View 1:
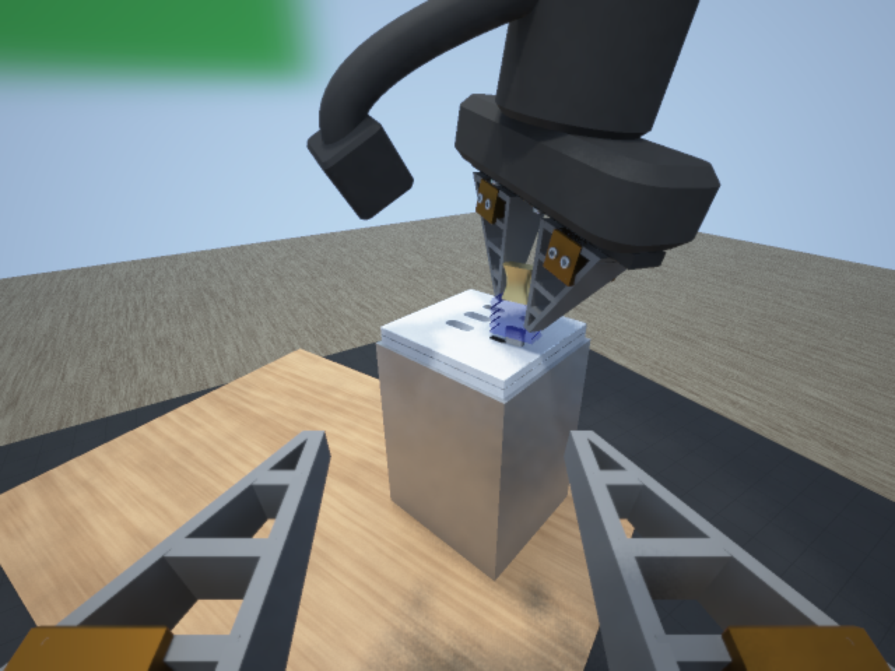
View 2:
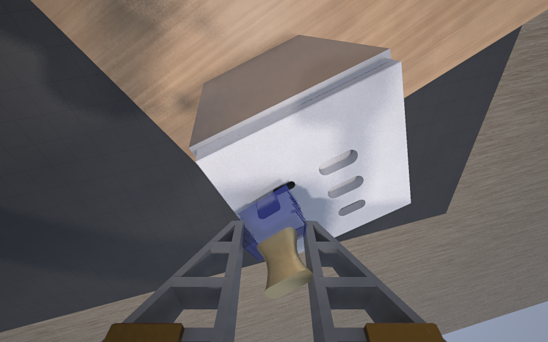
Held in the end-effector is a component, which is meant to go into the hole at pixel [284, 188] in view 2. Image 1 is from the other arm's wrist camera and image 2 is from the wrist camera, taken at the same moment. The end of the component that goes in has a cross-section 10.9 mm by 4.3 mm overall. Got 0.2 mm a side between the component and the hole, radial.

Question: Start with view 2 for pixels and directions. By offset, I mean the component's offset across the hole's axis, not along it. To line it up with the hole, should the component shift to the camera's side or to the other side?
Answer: the camera's side
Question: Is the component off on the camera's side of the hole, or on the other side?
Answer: the other side
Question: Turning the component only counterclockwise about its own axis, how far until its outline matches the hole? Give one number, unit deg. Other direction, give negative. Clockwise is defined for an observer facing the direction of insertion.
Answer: -7
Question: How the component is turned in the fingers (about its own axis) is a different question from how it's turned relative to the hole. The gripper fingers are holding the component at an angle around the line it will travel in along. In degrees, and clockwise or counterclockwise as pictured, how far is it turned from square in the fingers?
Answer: 30 degrees, counterclockwise
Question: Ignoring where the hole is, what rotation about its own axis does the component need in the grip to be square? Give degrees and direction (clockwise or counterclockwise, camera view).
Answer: 30° clockwise
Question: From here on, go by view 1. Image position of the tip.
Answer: (514, 343)
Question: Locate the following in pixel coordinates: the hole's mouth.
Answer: (498, 339)
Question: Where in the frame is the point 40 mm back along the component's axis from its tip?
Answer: (519, 270)
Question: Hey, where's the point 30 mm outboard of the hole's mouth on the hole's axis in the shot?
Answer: (500, 286)
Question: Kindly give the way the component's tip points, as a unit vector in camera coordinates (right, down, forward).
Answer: [0.01, 0.90, 0.45]
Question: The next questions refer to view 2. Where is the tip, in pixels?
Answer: (266, 199)
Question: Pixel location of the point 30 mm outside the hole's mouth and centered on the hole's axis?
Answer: (304, 238)
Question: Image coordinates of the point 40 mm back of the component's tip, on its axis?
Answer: (287, 278)
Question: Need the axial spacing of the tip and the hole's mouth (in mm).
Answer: 1 mm
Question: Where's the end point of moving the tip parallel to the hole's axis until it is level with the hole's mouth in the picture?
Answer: (265, 198)
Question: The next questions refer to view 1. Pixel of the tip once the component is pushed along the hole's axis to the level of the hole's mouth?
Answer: (514, 344)
